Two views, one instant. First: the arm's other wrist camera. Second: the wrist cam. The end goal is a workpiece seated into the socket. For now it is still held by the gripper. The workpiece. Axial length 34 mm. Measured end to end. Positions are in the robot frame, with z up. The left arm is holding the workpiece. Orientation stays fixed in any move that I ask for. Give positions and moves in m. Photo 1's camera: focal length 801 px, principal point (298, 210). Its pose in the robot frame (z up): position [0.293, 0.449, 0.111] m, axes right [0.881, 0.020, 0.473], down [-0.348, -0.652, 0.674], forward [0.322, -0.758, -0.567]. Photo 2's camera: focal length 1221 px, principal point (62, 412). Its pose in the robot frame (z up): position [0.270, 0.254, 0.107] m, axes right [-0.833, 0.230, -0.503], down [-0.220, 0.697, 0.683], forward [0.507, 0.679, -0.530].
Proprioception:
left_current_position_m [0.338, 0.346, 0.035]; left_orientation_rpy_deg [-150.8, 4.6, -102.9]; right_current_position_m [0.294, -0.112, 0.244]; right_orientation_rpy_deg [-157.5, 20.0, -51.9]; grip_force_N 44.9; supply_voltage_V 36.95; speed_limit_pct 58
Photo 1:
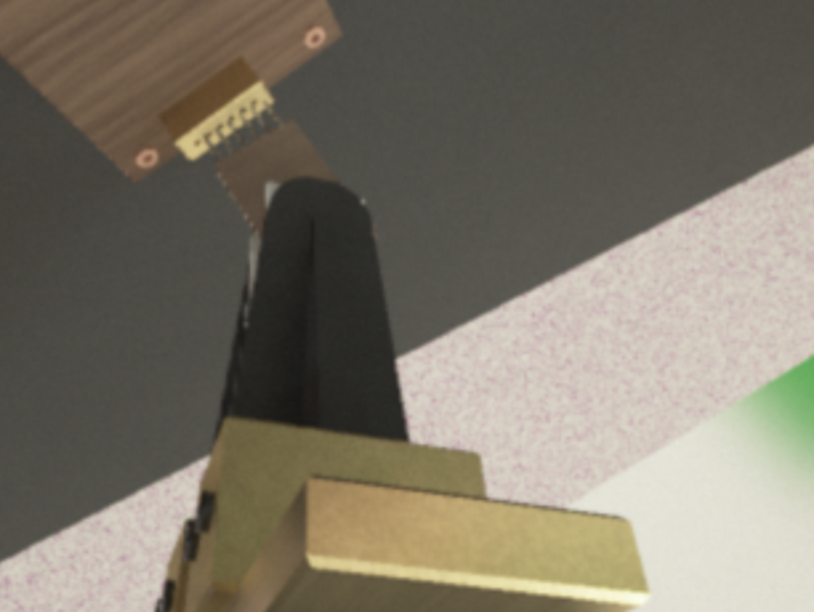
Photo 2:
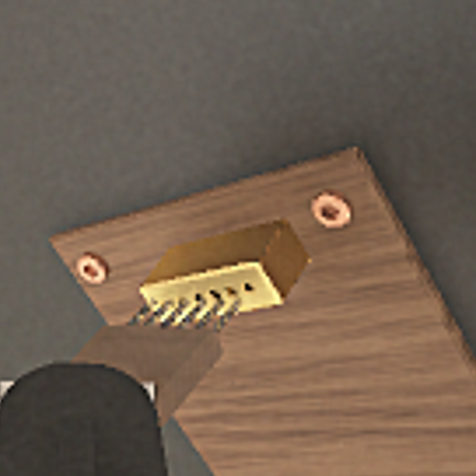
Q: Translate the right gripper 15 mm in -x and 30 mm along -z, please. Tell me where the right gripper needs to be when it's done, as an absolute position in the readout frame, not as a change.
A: [0.279, -0.112, 0.214]

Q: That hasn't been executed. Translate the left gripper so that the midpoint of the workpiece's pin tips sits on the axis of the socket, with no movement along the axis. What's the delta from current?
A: [-0.002, -0.001, 0.000]
